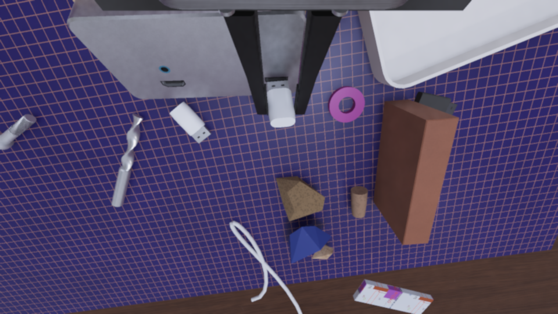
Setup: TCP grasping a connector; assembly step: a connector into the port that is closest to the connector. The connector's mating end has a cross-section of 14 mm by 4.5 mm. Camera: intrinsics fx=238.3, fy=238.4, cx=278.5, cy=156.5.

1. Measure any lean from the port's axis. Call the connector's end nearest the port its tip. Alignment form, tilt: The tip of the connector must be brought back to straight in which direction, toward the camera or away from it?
The tip must be brought back 7.2° toward the camera.
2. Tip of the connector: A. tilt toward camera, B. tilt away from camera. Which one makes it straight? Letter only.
A
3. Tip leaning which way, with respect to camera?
Away from the camera.
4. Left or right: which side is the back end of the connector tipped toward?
Right
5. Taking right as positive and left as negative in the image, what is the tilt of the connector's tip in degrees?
-3.8°
